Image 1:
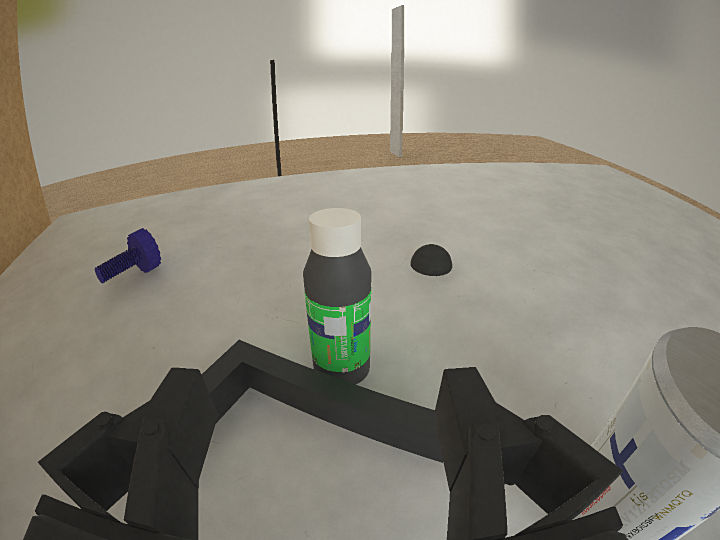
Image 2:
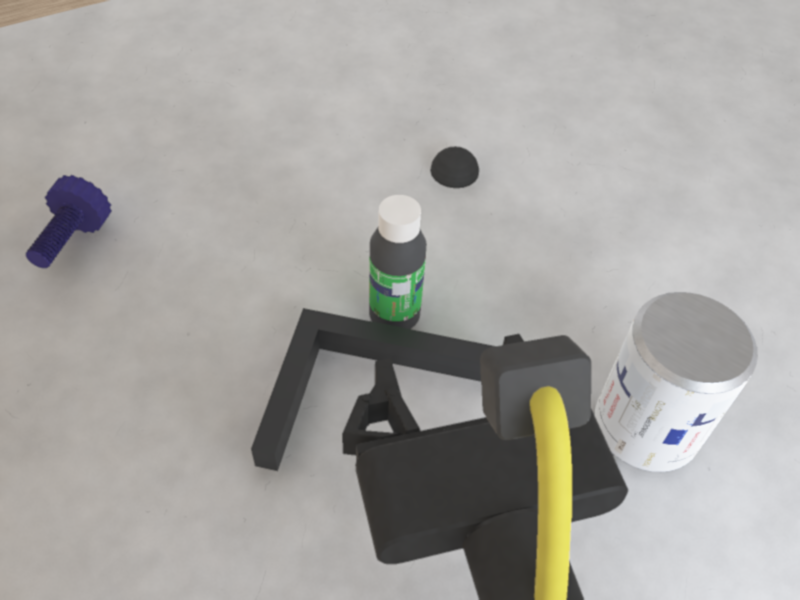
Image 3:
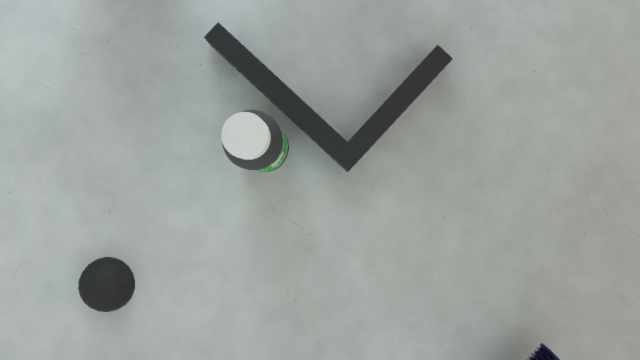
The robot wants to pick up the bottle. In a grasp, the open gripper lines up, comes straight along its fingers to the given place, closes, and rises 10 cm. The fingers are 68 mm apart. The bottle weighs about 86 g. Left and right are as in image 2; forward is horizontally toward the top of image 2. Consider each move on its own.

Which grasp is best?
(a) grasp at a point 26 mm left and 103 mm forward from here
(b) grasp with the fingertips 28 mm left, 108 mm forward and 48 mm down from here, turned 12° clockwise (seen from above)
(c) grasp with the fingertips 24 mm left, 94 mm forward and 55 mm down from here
(b)

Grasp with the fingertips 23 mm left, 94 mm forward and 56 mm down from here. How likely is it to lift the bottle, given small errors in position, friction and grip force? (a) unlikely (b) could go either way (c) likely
a

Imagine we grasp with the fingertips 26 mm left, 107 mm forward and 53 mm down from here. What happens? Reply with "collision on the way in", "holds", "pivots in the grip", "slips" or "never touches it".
holds

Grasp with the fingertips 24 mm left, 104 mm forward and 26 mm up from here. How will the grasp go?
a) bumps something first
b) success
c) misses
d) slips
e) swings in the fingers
c

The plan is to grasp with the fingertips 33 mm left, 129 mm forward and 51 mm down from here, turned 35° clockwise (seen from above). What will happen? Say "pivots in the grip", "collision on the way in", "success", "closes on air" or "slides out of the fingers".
success

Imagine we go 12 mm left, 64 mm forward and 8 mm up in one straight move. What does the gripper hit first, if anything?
Nothing

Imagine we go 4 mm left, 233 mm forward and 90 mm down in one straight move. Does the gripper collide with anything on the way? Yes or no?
Yes

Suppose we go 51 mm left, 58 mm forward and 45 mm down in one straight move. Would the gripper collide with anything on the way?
No.

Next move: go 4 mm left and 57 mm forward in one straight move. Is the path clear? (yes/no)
yes

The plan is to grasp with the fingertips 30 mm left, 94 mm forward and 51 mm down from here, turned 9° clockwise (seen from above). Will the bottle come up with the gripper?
No

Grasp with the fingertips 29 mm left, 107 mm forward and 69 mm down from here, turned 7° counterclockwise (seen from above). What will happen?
A finger hits the L-shaped piece on the way in.
